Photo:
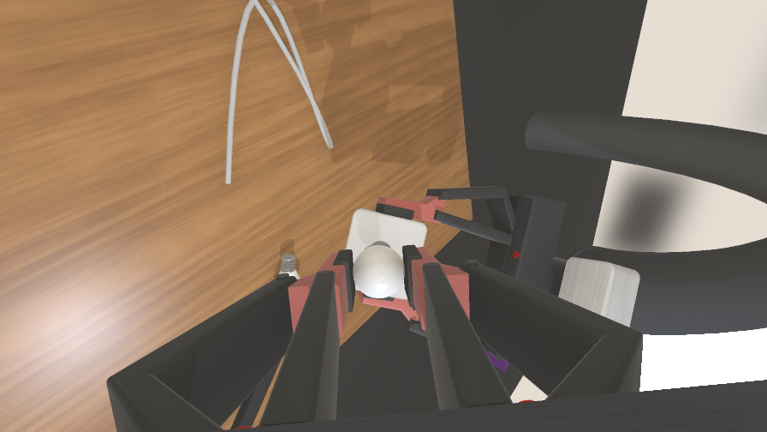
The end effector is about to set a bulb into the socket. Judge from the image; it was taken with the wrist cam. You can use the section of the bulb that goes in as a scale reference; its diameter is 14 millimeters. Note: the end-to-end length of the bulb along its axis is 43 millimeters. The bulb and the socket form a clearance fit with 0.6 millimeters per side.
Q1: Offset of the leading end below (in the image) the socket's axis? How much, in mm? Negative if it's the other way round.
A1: +0.3

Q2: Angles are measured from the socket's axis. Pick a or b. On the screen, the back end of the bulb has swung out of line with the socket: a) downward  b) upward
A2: a

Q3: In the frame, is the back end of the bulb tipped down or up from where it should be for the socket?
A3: down

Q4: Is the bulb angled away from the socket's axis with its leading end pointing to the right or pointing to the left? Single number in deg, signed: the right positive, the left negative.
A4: -5

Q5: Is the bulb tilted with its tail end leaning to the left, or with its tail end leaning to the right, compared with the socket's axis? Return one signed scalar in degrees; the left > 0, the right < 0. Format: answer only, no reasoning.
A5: -5
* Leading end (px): (372, 255)
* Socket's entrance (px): (380, 252)
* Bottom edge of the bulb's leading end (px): (372, 266)
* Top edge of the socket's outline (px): (380, 240)
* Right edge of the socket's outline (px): (391, 252)
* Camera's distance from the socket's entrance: 17.9 cm
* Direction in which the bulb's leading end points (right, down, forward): [-0.14, -0.13, 0.98]

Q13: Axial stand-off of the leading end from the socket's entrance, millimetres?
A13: Hard to tell from nearly end-on: roughly 2 to 21 mm. A look from the side would help.
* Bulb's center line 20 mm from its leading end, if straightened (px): (373, 262)
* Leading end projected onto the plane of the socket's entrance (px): (372, 253)
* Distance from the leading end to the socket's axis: 4.7 mm
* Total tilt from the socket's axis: 7 degrees
